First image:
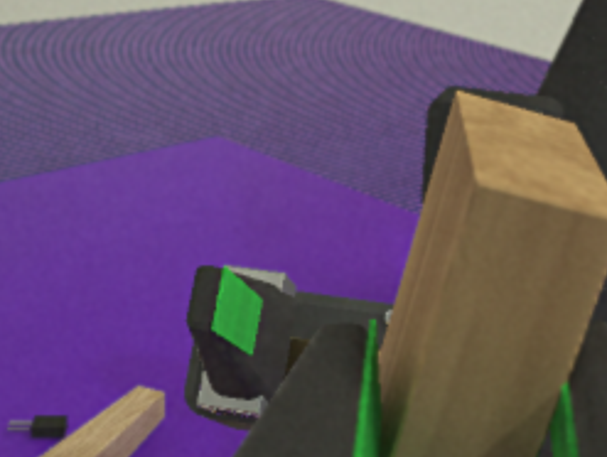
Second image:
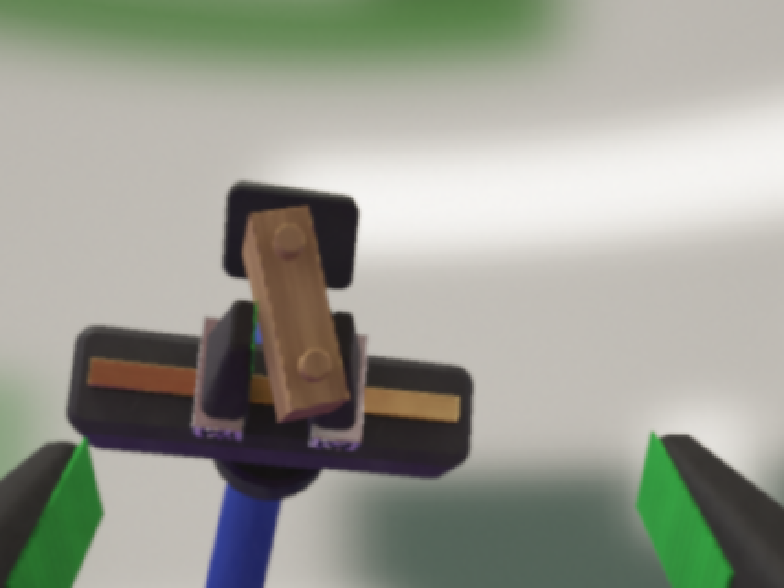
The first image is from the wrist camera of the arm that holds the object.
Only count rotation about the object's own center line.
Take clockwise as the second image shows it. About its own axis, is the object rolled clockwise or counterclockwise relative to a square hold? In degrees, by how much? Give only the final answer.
counterclockwise, 17 degrees

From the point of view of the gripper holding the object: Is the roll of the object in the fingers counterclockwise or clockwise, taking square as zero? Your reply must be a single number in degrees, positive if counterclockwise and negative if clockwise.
-17
